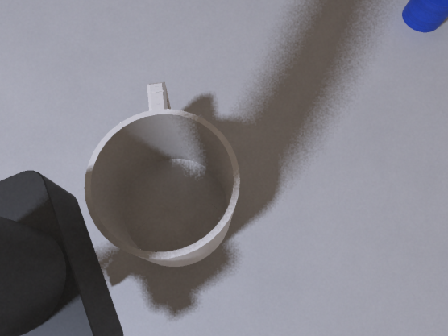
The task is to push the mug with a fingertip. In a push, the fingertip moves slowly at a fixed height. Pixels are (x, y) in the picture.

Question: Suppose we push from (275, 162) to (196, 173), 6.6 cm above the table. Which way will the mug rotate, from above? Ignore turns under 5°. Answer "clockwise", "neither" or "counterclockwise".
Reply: neither
